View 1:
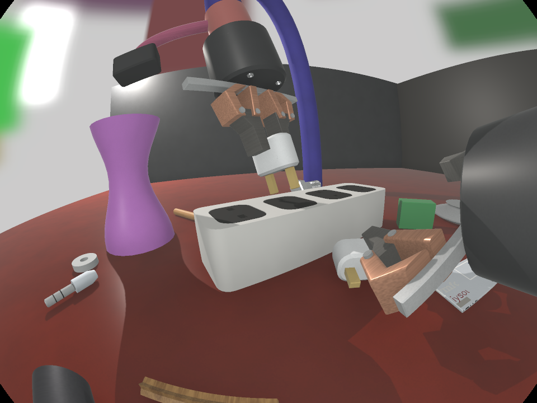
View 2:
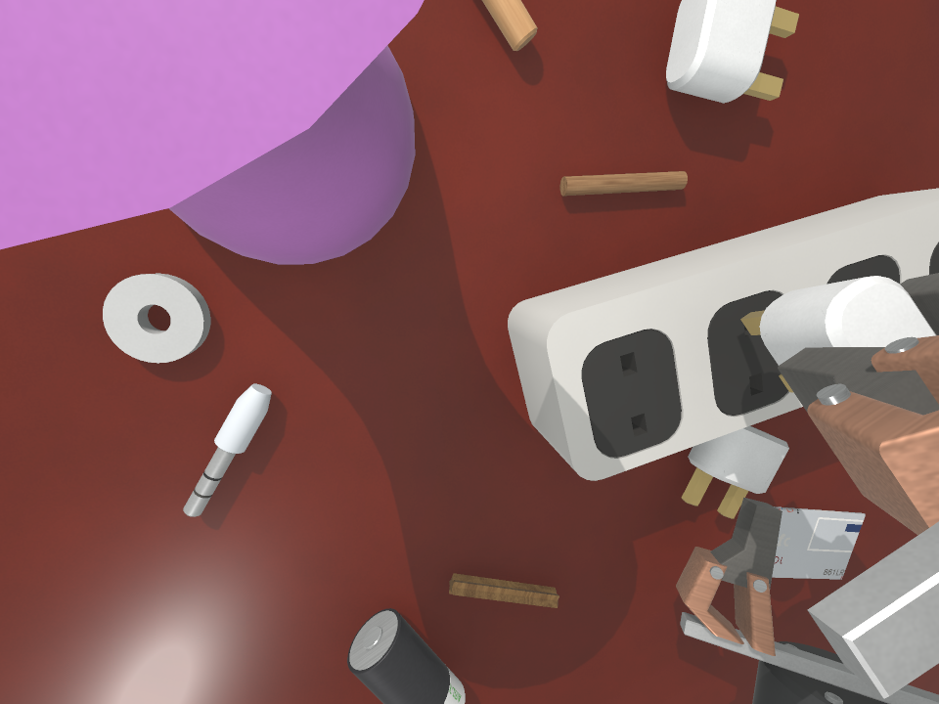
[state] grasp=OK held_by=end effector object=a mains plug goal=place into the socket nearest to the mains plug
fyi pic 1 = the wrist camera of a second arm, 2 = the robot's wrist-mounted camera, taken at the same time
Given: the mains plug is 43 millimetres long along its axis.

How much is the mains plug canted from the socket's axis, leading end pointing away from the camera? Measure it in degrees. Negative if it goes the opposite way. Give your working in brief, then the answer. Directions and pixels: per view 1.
If it were straight, the mains plug would be seen about 80° from end-on
It's seen about 87° from end-on
Its back end leans 87 - 80 = 7° away from the camera, so its leading end points towards the camera
Final answer: -7

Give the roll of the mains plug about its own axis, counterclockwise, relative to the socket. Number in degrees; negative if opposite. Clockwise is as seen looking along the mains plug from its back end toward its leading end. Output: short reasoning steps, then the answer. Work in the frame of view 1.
Across its leading end, its midline runs from (272, 194) to (298, 187)
Matched to the socket, that would run from (275, 193) to (294, 188)
So it's rolled about 18° counterclockwise
Final answer: 18

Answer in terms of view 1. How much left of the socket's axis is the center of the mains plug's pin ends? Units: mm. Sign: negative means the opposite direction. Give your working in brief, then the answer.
Leading end at (284, 191), socket at (289, 201)
Gap along the axis ≈ 8.5 mm
Pushed straight in, it lands at (285, 201)
Its miss has a component of 4.5 px left
Scale that way ≈ 1.25 px/mm
Offset = 4.5 / 1.25 = 3.6 mm
Final answer: 3.6

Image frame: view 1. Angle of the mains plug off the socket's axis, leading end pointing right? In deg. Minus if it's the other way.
15

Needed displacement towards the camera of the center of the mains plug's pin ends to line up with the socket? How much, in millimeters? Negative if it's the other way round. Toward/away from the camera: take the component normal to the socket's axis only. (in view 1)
1.7

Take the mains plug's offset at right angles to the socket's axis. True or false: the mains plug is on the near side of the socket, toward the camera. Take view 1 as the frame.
False
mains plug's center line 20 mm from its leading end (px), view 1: (277, 167)
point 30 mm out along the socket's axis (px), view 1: (288, 164)
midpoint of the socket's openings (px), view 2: (753, 355)
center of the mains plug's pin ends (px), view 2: (769, 352)
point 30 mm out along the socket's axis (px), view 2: (842, 377)
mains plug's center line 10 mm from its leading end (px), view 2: (792, 352)
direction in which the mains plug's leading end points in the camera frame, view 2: [0.00, 0.00, 1.00]
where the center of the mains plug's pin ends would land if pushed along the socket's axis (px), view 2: (747, 347)
